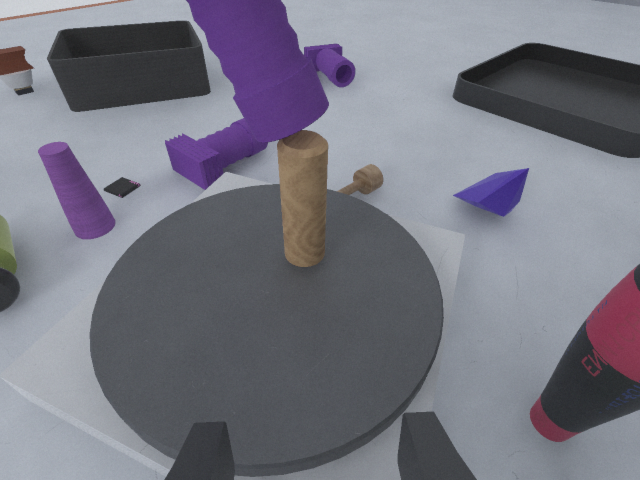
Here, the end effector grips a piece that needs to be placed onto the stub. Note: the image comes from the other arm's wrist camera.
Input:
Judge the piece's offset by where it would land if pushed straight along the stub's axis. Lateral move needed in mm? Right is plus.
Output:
3.4 mm
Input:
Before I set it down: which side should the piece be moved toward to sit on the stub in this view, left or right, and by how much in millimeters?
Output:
Right, 3.4 millimeters
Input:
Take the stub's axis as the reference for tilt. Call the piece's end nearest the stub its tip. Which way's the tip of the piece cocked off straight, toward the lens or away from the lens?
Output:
Toward
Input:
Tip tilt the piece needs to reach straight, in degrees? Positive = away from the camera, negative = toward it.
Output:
+7°
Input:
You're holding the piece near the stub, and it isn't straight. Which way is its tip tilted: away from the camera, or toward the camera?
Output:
toward
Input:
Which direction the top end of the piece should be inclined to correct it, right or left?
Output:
It should be inclined to the right.
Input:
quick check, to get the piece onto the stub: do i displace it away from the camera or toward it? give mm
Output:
toward the camera, 1.9 mm
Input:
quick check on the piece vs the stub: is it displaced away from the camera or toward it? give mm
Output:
away from the camera, 1.9 mm
